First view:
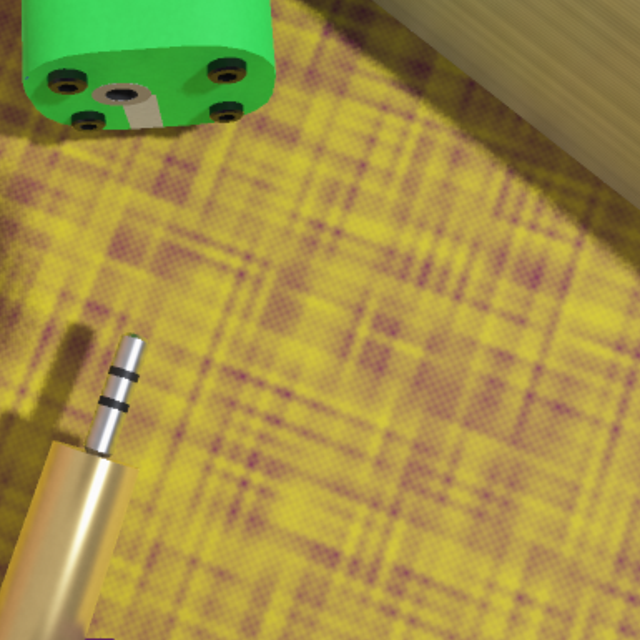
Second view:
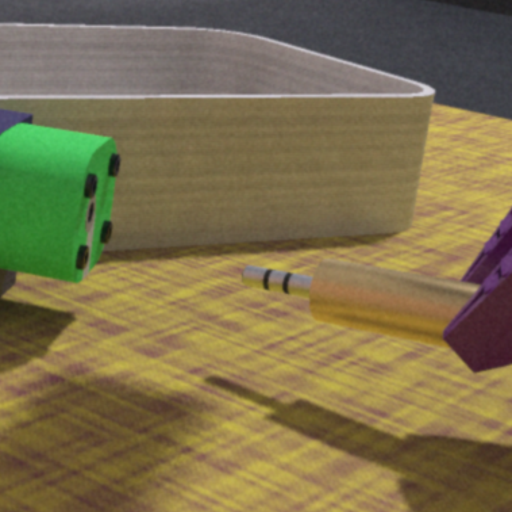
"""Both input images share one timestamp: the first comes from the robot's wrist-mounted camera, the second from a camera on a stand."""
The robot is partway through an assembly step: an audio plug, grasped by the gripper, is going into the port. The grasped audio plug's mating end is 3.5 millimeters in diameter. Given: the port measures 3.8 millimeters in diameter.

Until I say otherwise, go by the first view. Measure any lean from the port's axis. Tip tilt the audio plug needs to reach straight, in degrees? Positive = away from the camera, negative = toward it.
-4.1°

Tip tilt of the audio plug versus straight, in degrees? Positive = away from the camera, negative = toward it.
+4.1°

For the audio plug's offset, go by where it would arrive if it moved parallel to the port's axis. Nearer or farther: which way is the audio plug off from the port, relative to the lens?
Farther

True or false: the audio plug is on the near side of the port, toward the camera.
False

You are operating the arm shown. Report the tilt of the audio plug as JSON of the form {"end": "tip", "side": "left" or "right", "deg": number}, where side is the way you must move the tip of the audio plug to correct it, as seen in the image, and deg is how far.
{"end": "tip", "side": "left", "deg": 21.1}

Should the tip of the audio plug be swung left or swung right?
It should be swung left.

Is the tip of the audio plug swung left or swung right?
It's swung right.
